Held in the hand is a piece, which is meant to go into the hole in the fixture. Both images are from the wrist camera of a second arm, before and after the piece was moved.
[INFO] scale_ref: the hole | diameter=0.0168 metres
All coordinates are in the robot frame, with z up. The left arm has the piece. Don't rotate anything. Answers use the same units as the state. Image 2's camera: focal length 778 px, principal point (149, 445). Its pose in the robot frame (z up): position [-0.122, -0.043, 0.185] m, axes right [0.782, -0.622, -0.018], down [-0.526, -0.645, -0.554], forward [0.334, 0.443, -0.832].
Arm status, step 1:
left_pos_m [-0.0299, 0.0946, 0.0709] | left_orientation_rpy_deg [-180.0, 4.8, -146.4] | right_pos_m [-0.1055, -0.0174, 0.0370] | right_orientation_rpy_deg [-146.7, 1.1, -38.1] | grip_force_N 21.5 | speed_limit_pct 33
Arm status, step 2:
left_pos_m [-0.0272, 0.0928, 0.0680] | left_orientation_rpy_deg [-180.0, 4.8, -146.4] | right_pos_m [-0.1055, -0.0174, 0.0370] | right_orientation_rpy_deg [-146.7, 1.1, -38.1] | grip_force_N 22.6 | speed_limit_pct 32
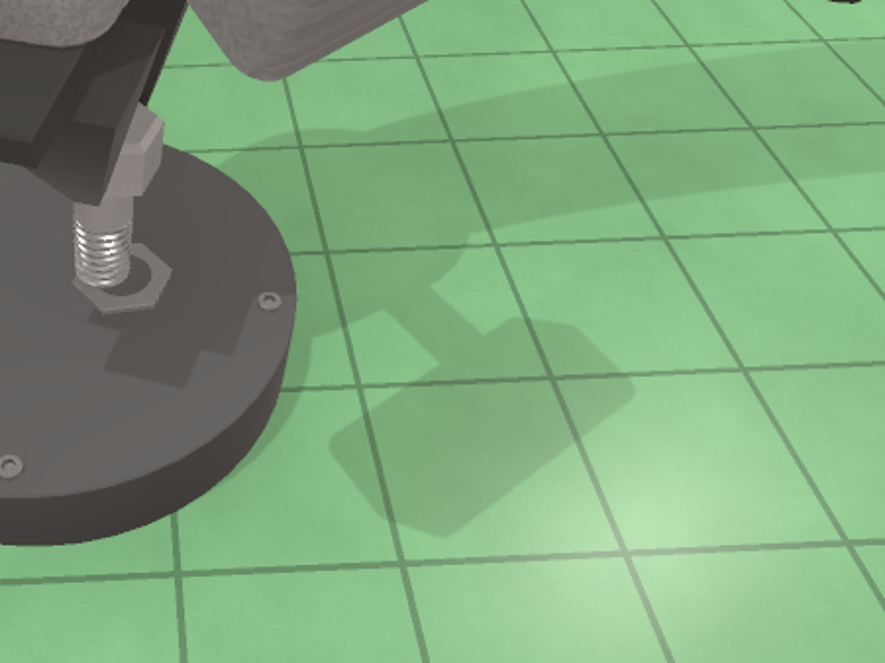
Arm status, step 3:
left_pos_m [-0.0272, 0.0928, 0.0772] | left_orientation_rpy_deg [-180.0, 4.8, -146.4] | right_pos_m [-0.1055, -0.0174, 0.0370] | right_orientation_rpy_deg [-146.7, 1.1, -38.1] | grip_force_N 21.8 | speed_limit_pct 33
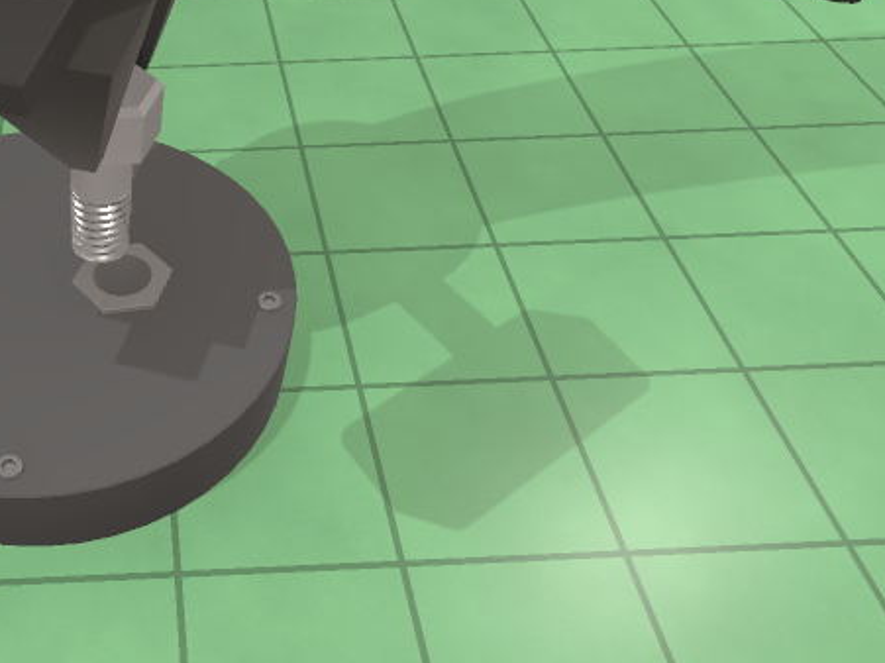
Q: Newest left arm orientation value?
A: [-180.0, 4.8, -146.4]
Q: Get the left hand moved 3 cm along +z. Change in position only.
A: [0.0000, 0.0000, 0.0300]
